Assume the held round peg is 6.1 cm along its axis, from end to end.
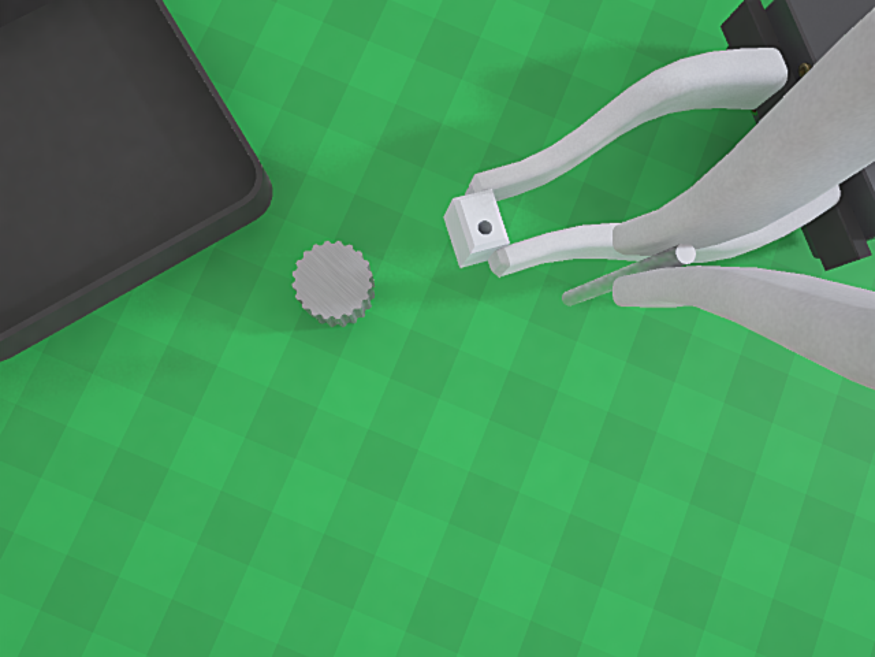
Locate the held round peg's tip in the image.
(569, 298)
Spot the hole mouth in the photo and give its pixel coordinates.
(485, 227)
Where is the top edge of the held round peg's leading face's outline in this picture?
(568, 291)
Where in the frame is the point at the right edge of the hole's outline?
(492, 228)
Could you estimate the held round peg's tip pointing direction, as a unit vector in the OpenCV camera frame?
[-0.20, 0.11, 0.97]
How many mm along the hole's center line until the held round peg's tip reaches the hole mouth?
8.1 mm
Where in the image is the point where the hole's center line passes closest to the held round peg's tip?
(491, 219)
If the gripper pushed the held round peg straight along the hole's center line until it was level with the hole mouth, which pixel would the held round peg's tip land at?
(559, 304)
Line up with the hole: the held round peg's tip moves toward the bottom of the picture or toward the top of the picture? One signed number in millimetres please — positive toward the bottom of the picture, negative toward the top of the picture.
-23.3
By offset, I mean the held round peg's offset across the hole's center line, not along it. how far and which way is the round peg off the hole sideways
23.4 mm right
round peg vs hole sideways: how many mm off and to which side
23.4 mm, right
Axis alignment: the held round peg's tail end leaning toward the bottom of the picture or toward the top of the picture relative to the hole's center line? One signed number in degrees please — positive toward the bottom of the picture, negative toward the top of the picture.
4
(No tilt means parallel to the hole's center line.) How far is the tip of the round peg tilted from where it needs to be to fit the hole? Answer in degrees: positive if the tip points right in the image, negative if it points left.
-2°
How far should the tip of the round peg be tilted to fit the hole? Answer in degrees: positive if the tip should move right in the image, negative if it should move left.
+2°
